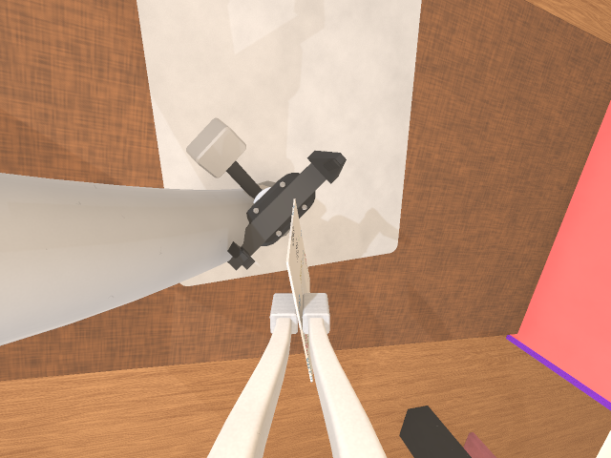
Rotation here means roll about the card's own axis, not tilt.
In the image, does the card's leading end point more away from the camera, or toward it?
Away
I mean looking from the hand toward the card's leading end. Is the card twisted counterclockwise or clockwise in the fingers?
Counterclockwise
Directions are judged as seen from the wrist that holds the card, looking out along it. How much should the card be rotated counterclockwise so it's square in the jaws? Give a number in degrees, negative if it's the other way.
-9.3
